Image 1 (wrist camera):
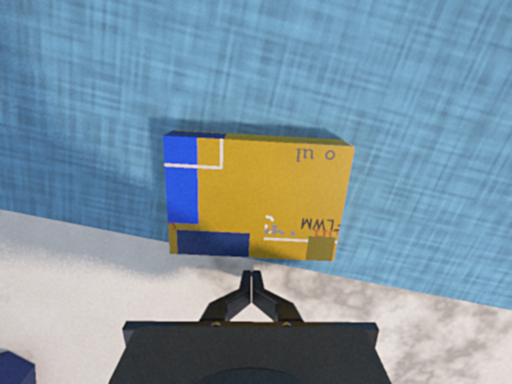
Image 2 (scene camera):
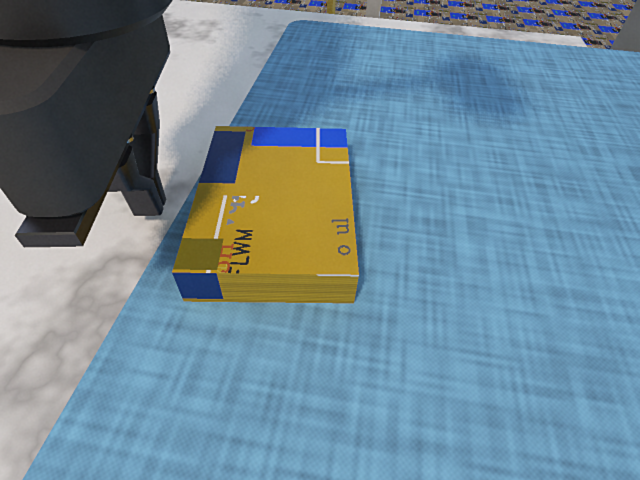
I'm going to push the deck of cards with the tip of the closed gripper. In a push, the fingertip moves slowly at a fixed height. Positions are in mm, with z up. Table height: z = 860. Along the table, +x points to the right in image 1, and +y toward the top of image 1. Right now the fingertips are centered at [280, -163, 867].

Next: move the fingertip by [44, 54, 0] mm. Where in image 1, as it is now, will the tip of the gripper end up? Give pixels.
[325, 201]

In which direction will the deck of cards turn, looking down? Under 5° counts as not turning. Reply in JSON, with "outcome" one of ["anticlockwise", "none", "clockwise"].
{"outcome": "anticlockwise"}

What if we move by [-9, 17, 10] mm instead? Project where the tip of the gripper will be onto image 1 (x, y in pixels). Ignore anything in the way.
[236, 265]

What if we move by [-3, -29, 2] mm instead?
[247, 315]

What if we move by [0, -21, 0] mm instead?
[252, 303]

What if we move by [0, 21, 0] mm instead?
[251, 250]

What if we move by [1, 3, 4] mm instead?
[254, 278]
